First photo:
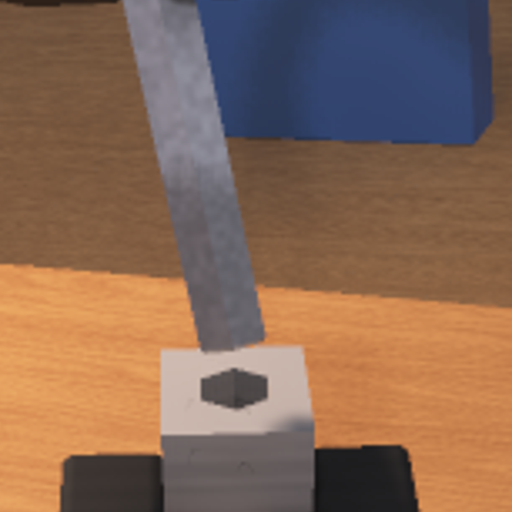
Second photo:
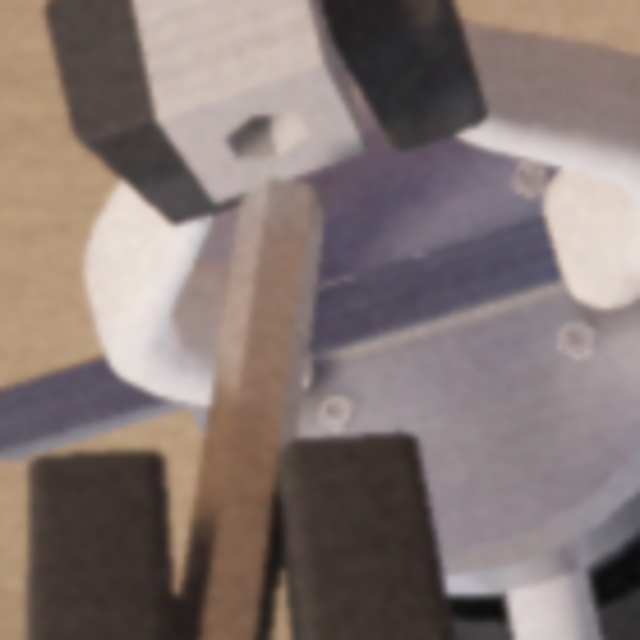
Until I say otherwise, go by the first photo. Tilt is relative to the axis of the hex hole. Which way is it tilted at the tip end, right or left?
right
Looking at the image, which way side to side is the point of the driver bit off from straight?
Right
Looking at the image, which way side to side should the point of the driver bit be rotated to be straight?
Left
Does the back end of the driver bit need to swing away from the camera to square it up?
No
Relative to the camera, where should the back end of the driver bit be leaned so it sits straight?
Toward the camera
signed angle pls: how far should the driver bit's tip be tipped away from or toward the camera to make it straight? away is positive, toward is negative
+21.3°
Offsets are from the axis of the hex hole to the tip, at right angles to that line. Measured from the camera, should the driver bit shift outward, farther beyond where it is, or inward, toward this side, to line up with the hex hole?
Outward
